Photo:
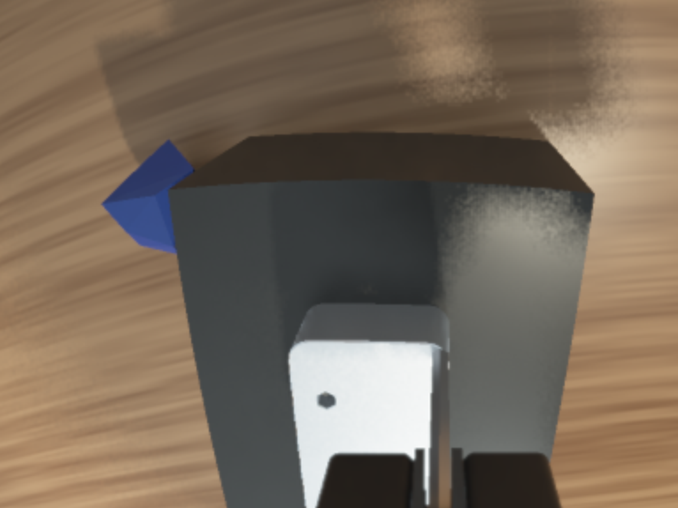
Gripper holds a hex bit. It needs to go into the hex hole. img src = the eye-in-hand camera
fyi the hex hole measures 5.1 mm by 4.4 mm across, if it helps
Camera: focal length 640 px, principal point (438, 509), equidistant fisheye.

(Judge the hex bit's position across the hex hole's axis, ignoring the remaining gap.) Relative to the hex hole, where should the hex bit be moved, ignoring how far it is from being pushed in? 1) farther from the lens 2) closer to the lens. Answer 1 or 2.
1

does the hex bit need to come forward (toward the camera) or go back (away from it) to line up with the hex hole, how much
back, 18 mm

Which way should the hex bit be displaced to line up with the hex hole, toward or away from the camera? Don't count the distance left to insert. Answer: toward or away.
away

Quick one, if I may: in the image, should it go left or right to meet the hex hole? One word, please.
left

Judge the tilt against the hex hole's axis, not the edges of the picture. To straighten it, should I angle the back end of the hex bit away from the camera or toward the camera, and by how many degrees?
Away from the camera, 2 degrees

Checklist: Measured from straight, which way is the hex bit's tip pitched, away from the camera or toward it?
The tip is pitched 2° away from the camera.
